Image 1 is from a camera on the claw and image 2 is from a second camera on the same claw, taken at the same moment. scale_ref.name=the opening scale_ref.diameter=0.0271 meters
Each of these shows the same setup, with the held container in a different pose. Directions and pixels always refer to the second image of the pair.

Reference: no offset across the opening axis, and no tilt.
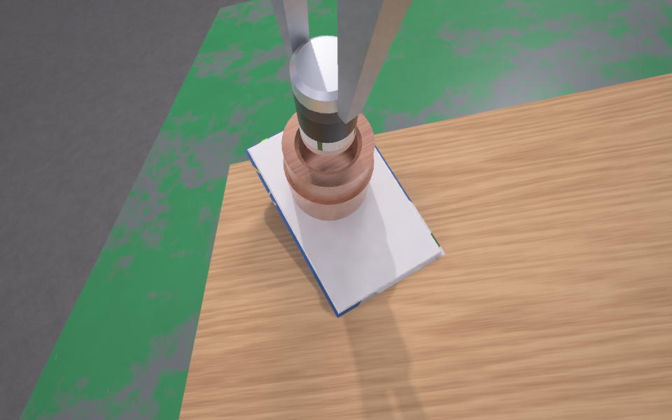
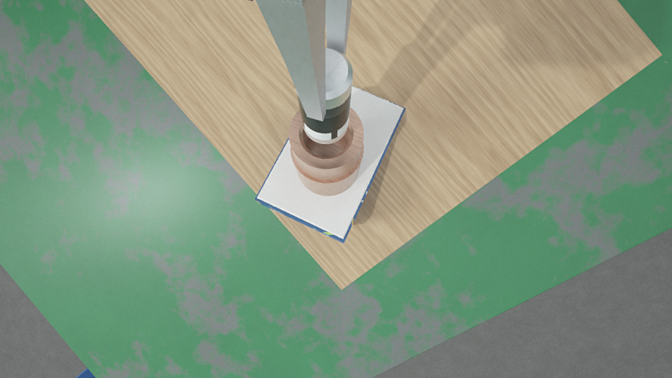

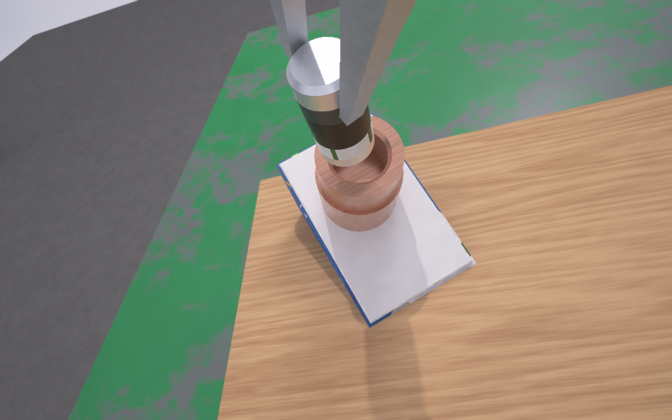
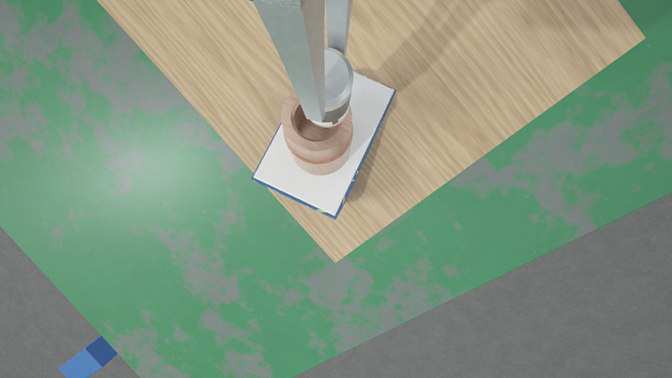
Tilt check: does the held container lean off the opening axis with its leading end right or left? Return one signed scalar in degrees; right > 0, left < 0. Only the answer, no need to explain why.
1

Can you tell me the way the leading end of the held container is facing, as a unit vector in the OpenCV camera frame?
[0.00, -0.01, 1.00]

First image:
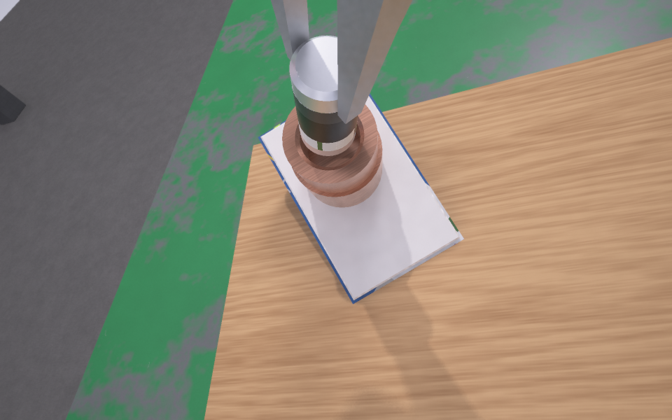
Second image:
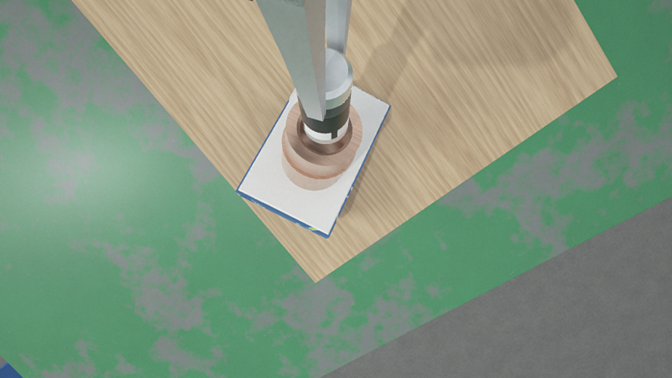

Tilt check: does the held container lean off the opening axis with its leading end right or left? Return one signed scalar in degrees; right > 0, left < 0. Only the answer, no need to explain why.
10

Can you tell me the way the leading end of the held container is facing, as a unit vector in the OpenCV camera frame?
[-0.01, 0.24, 0.97]
